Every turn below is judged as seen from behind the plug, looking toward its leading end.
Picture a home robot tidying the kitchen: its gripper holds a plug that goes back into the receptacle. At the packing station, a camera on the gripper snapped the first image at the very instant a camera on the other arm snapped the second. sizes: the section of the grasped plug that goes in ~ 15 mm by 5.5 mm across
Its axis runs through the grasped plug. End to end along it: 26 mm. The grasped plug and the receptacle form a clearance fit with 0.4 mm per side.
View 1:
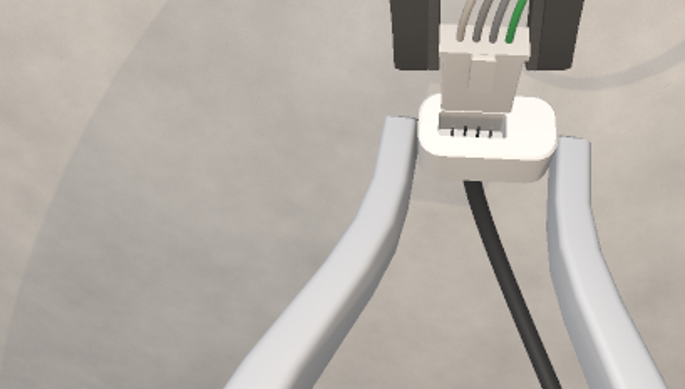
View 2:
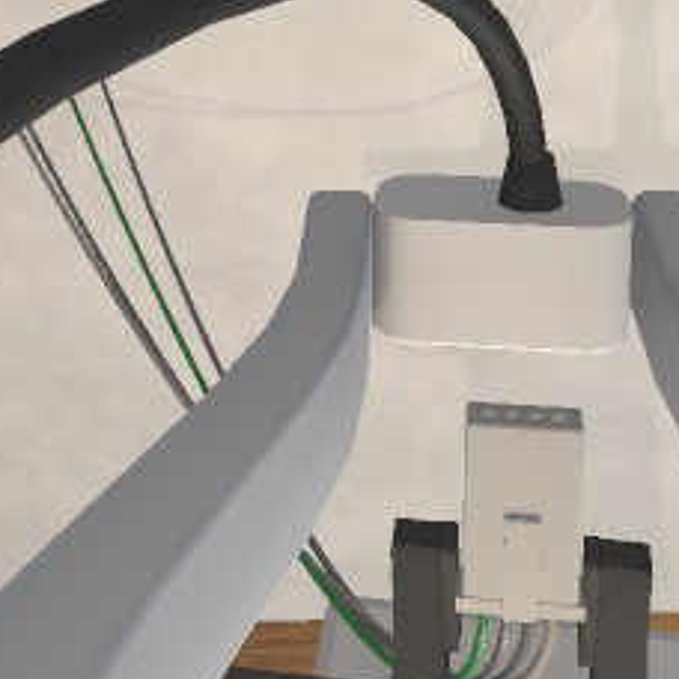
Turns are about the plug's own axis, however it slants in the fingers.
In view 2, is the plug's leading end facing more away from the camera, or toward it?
Toward
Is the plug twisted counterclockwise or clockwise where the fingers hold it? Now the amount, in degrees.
3° clockwise
